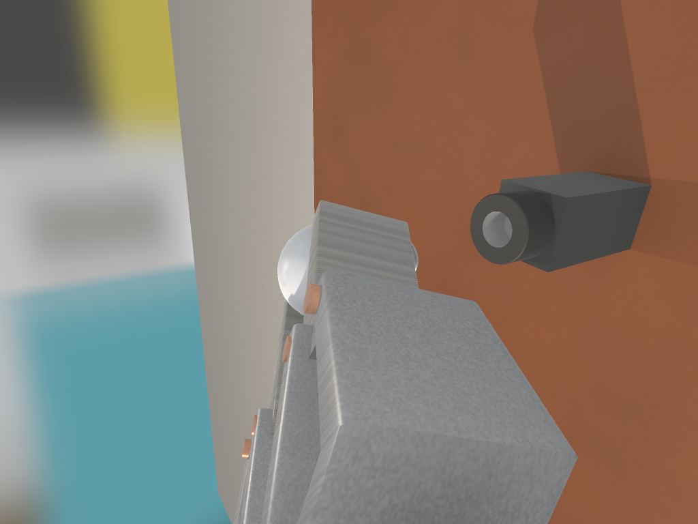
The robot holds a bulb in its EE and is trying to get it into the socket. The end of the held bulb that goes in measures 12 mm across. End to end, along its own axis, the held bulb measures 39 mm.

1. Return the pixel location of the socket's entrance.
(496, 229)
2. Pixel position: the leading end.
(405, 258)
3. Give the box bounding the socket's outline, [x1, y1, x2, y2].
[482, 211, 512, 247]
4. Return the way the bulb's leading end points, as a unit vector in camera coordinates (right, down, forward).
[0.81, -0.13, 0.57]
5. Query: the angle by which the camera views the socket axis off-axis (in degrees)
40°
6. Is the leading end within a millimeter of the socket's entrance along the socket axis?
no
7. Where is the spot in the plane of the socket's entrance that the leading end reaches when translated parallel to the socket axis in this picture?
(504, 238)
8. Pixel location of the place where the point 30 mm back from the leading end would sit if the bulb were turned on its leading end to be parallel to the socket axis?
(314, 276)
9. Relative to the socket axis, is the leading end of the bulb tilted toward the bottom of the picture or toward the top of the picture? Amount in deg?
down, 1°
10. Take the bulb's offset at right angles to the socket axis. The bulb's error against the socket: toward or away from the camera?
Toward
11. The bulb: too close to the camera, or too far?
Too close
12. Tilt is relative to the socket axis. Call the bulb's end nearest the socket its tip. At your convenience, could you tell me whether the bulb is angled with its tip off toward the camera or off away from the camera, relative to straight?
Away
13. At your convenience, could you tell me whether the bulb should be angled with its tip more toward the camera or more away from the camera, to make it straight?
Toward
